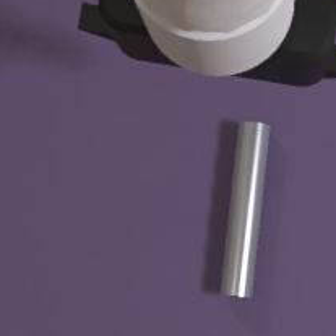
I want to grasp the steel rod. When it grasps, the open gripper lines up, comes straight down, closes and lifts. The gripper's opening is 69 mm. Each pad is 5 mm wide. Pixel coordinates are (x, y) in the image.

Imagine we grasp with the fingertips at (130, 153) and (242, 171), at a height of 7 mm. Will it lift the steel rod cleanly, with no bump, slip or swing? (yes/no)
no
